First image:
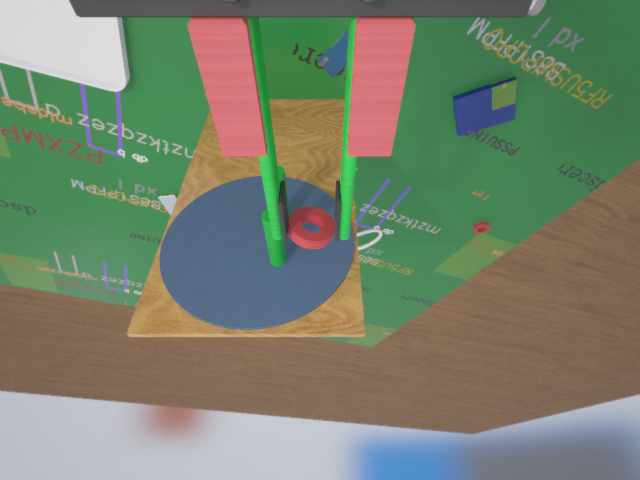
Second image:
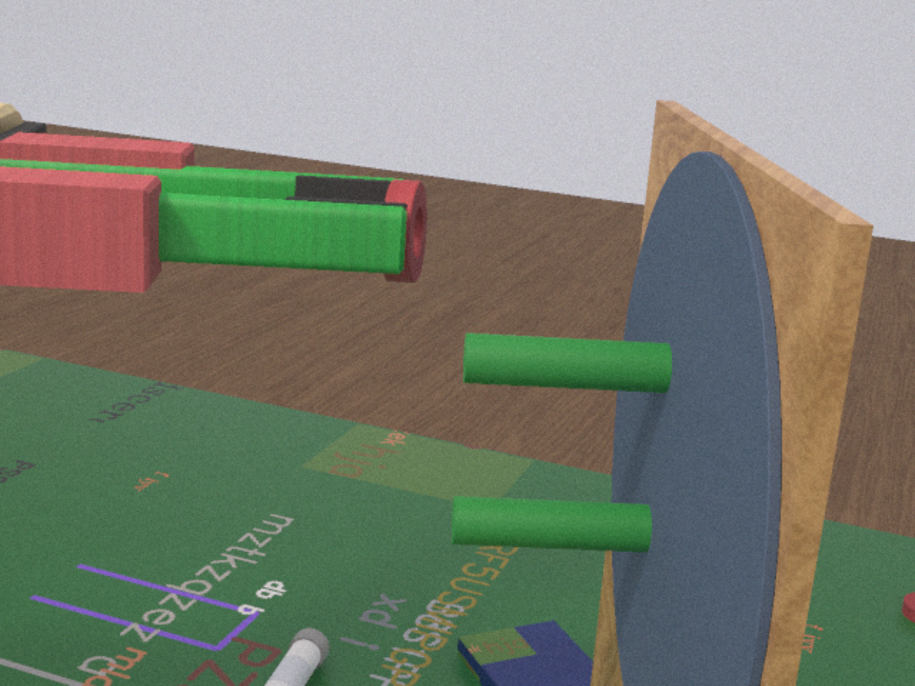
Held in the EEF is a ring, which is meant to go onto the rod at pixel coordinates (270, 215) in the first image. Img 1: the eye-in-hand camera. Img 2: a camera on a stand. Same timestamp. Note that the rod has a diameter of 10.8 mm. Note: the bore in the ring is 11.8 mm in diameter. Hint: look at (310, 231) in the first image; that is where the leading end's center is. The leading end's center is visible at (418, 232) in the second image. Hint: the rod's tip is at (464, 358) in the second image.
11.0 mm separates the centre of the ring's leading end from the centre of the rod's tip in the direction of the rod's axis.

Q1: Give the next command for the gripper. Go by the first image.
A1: Tilt the ring's tail end 11° left, pivoting on its leading end. Move the ring 19.9 mm left and 24.7 mm farther from the camera. Then slide it straight on.

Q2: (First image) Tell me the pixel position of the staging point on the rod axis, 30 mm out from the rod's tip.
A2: (263, 173)

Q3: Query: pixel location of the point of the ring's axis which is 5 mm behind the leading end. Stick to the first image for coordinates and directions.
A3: (312, 224)

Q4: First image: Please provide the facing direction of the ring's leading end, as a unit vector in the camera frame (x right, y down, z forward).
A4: [-0.19, 0.63, 0.75]

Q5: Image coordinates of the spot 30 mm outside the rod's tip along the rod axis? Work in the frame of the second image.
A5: (324, 350)

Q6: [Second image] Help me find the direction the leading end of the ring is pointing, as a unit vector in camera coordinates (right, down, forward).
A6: [0.99, 0.08, -0.13]

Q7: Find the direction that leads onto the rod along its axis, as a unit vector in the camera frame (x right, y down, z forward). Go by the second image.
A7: [1.00, 0.05, 0.06]

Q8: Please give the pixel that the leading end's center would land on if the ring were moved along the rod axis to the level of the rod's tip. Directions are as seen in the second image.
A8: (466, 235)

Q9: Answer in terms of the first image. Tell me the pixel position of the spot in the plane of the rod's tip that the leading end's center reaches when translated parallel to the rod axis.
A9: (311, 245)

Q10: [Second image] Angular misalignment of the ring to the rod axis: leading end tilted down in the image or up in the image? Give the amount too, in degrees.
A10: Down, 1°
